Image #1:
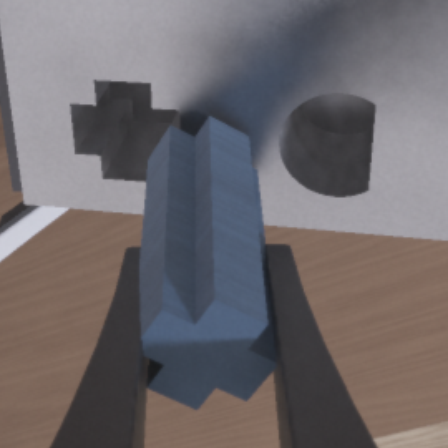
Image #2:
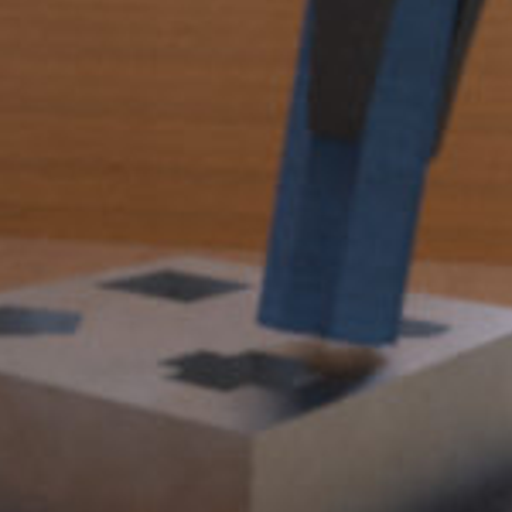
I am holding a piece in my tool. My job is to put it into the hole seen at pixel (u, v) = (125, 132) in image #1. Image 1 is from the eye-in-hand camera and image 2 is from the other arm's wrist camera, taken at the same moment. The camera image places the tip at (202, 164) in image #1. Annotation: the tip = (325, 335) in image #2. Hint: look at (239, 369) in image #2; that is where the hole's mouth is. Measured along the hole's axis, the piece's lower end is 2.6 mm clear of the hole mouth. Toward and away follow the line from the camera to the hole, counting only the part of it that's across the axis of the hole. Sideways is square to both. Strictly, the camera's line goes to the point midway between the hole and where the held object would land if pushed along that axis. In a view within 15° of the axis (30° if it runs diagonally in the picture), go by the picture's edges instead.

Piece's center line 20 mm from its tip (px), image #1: (203, 230)
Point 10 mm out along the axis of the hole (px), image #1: (110, 160)
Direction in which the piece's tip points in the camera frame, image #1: [0.04, -0.53, 0.85]
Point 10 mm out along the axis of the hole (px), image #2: (242, 291)
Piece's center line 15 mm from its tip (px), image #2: (344, 221)
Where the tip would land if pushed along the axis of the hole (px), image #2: (324, 354)
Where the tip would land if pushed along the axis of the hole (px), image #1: (205, 157)
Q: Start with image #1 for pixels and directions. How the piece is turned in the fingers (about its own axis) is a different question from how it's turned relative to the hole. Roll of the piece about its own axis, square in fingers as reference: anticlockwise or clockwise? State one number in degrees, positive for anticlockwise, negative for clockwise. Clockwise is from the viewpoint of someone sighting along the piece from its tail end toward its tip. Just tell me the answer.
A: -32
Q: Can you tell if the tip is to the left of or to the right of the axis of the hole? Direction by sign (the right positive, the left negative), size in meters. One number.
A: +0.0144
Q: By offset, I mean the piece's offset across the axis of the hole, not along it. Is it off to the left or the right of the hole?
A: right
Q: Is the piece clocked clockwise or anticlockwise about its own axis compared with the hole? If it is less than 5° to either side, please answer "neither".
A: Clockwise
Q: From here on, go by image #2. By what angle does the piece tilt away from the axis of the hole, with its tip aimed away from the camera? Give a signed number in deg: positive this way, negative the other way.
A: -9
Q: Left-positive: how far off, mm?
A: -10.9 mm
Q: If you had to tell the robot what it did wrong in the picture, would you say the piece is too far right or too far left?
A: I'd say it's too far right.
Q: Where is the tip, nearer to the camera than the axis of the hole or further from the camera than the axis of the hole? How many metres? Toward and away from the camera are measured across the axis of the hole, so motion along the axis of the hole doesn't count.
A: 0.0097 m further
